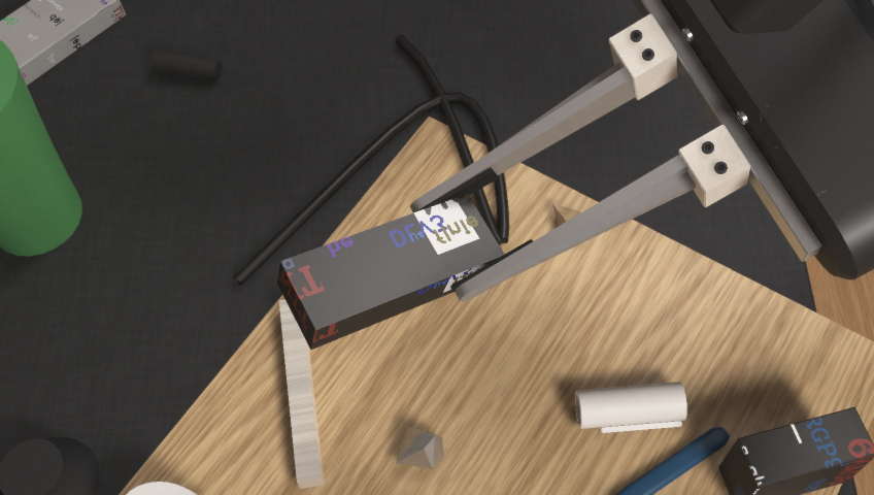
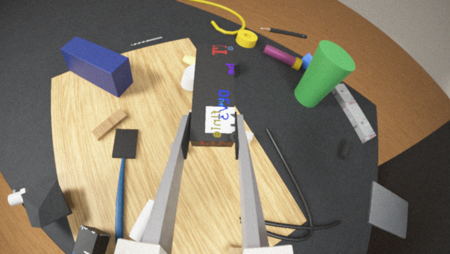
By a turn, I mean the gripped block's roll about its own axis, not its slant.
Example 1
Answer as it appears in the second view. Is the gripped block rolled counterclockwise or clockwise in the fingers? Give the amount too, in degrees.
clockwise, 5 degrees
